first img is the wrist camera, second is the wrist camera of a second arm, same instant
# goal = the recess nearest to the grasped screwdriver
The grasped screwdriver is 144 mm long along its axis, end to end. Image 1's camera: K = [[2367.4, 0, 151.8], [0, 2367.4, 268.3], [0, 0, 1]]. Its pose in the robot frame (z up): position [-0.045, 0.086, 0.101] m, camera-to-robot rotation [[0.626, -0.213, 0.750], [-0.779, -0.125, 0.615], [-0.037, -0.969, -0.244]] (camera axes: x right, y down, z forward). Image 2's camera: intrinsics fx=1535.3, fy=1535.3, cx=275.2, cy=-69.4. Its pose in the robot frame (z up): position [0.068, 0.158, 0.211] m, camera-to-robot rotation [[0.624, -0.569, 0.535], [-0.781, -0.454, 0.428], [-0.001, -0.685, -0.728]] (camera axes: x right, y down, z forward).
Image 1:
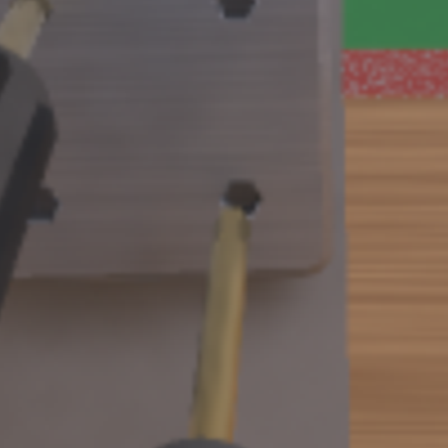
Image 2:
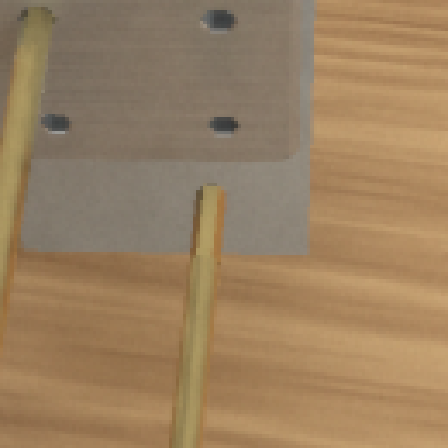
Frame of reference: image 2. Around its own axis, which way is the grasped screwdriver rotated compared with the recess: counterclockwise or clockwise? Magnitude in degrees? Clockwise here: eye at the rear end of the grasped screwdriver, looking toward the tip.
Hard to tell from this view: probably between 7 deg clockwise and 24 deg counterclockwise. I'd look again from closer, or from another side.

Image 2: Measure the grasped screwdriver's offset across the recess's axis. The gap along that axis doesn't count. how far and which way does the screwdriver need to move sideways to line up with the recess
1.1 mm right

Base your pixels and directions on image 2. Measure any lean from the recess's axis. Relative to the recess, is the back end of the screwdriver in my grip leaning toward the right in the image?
No

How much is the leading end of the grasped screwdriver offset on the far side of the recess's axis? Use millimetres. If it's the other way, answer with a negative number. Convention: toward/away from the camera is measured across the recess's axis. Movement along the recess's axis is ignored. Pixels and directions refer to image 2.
0.3

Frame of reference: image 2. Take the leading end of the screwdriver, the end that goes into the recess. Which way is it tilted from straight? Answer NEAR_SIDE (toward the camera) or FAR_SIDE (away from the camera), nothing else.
NEAR_SIDE

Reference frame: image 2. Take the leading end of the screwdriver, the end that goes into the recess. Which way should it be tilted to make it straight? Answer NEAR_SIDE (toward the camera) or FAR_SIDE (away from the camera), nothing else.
FAR_SIDE

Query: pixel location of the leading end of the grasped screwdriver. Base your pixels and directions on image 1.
[232, 222]

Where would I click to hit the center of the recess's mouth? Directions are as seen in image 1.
[241, 199]

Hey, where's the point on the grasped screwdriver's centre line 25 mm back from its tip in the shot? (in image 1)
[223, 308]

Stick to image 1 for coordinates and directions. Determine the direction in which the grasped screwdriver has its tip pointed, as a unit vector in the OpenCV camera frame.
[0.07, -0.35, 0.94]

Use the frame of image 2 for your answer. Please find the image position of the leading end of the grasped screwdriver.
[211, 190]

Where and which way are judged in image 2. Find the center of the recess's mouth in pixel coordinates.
[223, 126]

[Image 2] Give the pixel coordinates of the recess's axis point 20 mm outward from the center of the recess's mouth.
[216, 259]

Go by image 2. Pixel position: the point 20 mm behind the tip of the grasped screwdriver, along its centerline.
[196, 339]

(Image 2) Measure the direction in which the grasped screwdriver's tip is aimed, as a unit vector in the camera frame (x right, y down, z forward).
[0.07, -0.80, 0.60]

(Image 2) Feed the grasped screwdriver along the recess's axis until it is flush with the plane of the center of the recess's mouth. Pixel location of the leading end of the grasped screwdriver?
[215, 127]

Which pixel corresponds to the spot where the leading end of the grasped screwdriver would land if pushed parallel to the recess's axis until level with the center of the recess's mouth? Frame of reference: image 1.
[231, 202]
